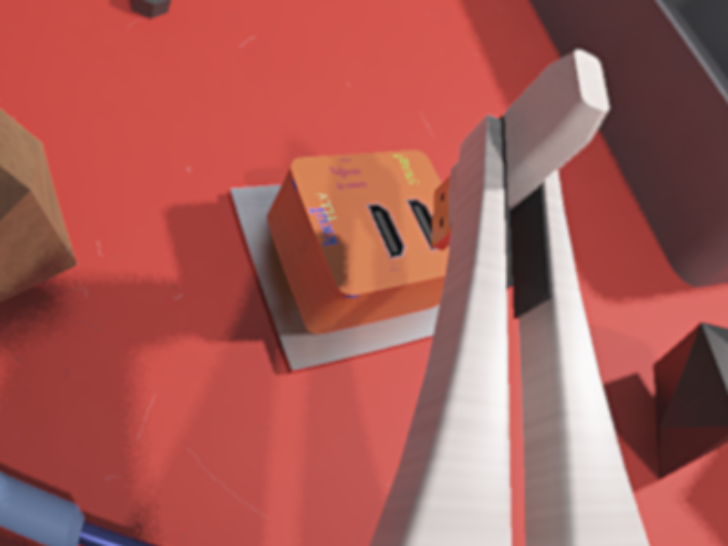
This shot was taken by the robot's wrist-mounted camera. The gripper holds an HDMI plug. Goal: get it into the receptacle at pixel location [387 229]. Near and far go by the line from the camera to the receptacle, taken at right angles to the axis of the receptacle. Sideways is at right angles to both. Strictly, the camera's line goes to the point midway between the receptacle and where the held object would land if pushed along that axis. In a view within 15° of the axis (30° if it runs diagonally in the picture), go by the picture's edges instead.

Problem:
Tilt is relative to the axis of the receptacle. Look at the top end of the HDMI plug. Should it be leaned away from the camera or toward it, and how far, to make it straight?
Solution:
Away from the camera, 4 degrees

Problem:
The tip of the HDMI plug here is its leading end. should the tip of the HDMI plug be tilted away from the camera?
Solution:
no

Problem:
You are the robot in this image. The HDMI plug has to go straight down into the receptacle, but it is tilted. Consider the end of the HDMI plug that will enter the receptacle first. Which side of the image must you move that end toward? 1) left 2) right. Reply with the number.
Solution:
2

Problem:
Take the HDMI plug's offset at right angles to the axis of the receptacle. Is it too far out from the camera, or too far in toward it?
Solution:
Too far in toward the camera, 3.6 mm.

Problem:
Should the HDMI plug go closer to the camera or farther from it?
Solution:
Farther

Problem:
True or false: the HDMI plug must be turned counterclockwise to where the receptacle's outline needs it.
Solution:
True

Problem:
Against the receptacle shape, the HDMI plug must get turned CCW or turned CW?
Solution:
CCW

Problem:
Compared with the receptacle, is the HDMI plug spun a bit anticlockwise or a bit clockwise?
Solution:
clockwise

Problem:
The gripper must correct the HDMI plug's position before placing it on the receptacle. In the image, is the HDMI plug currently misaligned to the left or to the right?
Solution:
To the right

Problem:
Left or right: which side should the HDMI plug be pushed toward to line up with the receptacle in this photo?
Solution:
left
